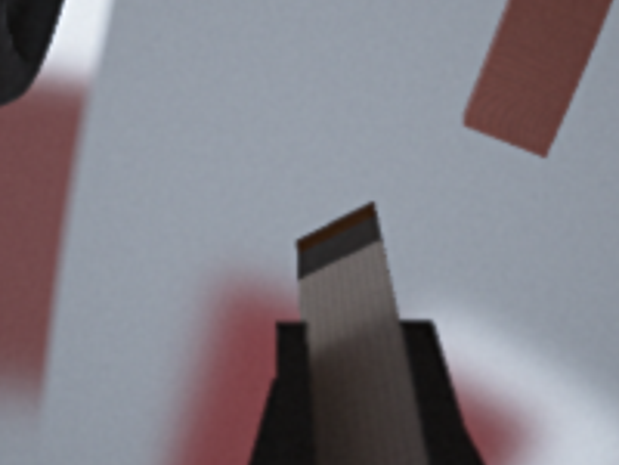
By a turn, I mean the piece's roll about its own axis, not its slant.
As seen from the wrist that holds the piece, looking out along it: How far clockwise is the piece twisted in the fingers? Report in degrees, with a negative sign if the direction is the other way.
-32
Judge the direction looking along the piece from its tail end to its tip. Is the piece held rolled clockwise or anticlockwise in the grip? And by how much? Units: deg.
32° anticlockwise
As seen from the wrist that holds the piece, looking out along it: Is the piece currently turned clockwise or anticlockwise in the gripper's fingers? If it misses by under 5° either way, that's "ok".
anticlockwise
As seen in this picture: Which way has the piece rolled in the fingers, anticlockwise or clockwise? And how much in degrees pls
32° anticlockwise
